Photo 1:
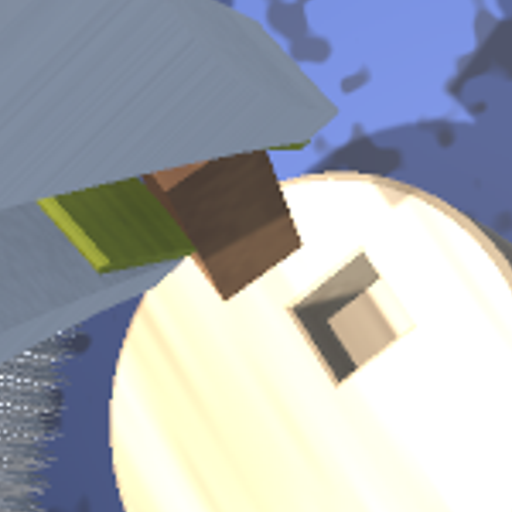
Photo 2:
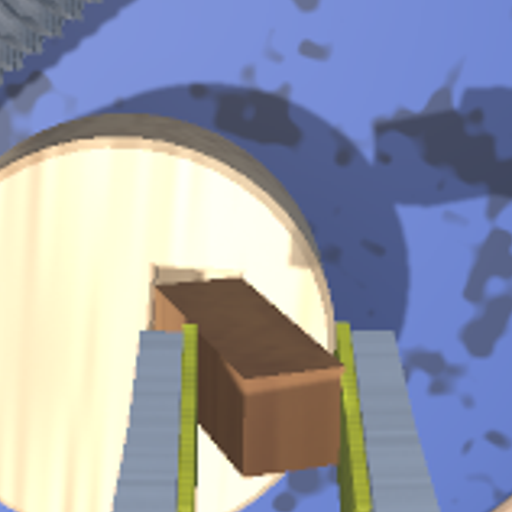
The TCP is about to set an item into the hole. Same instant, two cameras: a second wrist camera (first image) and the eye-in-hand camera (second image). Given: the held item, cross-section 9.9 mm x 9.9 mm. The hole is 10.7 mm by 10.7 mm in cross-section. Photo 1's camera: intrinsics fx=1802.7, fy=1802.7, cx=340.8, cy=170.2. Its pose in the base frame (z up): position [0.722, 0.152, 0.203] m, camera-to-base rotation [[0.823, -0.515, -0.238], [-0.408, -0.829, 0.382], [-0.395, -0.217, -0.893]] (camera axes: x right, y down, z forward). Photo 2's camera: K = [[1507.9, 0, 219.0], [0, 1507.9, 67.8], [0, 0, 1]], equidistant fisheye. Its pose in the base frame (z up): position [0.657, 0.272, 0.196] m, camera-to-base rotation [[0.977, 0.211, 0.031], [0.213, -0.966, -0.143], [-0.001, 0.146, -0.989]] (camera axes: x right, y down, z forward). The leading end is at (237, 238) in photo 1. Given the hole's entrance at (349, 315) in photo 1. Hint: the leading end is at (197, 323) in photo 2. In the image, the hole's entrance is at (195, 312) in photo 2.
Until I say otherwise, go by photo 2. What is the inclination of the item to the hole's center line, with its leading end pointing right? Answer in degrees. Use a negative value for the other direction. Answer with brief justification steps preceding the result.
Leading end at (197, 323)
20 mm back along its center line: (262, 390)
If it were straight, that would be at (194, 388)
The difference has a component of 68.0 px right
At about 10.42 px/mm, that's 68.0 / 10.42 = 6.5 mm
Its back end leans asin(6.5 / 20) = 19° that way, so its leading end points left
Final answer: -19
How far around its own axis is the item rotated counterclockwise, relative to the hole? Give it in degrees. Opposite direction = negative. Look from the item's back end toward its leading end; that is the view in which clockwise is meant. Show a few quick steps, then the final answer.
Across its leading end, its midline runs from (154, 328) to (240, 319)
Matched to the hole, that would run from (154, 324) to (240, 322)
So it's rolled about 5° counterclockwise
Final answer: +5
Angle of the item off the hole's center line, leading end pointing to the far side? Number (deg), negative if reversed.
-1
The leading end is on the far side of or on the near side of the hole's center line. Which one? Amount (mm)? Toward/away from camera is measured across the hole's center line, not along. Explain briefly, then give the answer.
Photo 2: leading end at (197, 323), hole at (195, 312)
Photo 1: leading end at (237, 238), hole at (349, 315)
Let g be the gap along the axis, d the offset away from photo 2's camera, and s the offset to the right in photo 2
s ≈ 0.3 mm
In photo 2 it looks 1.2 mm out along the axis: 0.3 g + 0.95 d = 1.2
In photo 1 it looks 13.6 mm out along the axis: 0.42 g - 0.77 d - 0.48 s = 13.6
Solving: g = 22.2 mm, d = -5.7 mm
Final answer: 5.7 mm to the near side
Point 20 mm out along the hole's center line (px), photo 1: (273, 287)
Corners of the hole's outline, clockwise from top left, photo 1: (289, 307), (361, 250), (411, 324), (337, 382)
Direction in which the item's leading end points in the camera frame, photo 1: [0.12, 0.41, 0.91]
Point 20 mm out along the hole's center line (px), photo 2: (192, 367)
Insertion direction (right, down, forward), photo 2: [0.00, -0.15, 0.99]
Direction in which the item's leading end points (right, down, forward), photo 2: [-0.32, -0.17, 0.93]
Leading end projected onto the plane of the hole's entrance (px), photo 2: (200, 267)
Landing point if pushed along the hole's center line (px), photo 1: (324, 274)
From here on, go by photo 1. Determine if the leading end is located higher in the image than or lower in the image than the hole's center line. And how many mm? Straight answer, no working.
3.3 mm higher
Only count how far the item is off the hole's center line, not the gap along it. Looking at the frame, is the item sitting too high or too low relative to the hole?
Too high
